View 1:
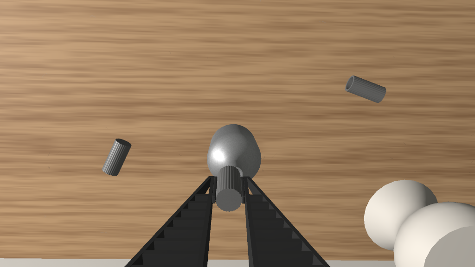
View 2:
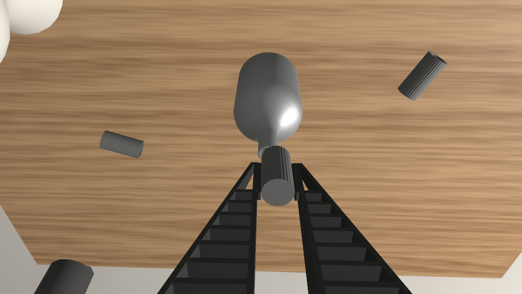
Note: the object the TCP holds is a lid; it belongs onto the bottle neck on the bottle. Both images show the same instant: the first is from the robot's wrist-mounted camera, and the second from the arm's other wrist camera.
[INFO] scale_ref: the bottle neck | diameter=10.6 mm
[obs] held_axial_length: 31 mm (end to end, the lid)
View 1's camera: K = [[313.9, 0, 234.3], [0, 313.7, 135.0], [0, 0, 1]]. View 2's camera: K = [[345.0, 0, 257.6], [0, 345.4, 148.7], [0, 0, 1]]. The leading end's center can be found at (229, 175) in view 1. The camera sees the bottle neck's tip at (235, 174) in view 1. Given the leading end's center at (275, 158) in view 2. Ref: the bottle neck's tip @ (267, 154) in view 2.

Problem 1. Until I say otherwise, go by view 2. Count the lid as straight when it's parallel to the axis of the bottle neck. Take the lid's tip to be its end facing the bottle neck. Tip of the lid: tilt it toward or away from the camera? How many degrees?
Toward, 9°
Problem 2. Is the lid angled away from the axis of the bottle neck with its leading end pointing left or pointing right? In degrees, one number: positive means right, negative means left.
-1
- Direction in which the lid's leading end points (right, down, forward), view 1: [-0.01, -0.32, 0.95]
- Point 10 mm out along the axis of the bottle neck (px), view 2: (267, 166)
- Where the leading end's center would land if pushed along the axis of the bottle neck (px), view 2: (275, 154)
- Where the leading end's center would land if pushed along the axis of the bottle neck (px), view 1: (229, 174)
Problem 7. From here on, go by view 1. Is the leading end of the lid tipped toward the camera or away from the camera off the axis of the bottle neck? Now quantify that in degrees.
Toward, 9 degrees
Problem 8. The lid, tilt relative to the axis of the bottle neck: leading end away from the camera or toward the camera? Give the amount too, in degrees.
Toward, 9 degrees
